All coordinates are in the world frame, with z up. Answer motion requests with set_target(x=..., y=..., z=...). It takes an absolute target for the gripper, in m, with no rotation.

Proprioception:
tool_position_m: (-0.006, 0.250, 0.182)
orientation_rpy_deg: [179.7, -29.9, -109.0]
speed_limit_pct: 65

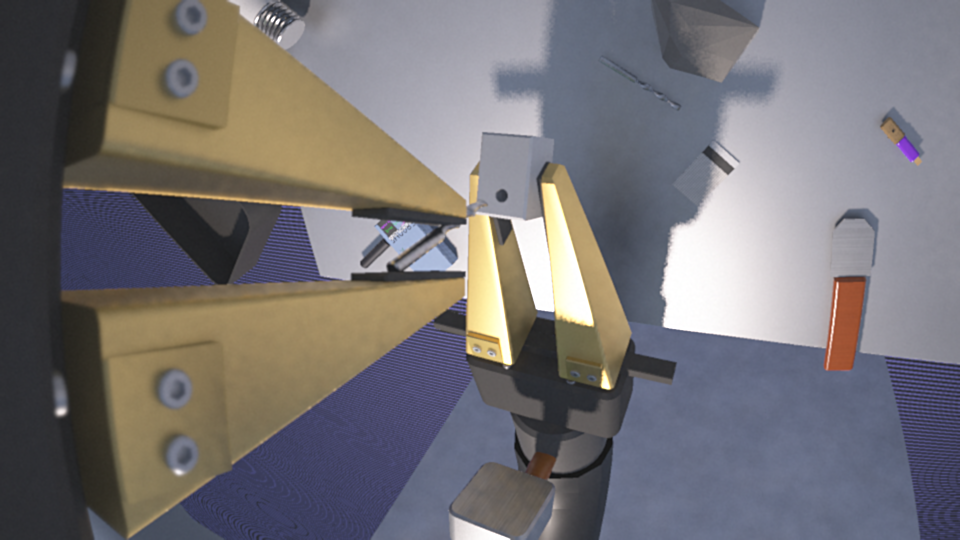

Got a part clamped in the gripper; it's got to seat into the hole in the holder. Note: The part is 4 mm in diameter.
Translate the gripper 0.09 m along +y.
set_target(x=-0.006, y=0.340, z=0.182)
